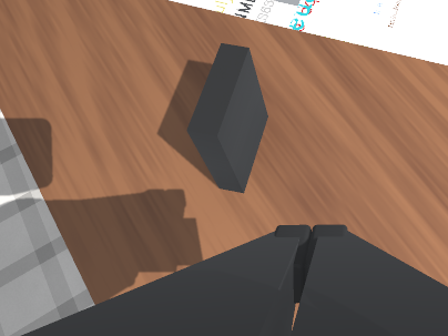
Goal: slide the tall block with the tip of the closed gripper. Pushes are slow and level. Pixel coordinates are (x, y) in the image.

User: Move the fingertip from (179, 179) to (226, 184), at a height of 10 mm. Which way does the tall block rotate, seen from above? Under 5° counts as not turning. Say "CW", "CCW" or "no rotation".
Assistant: CCW
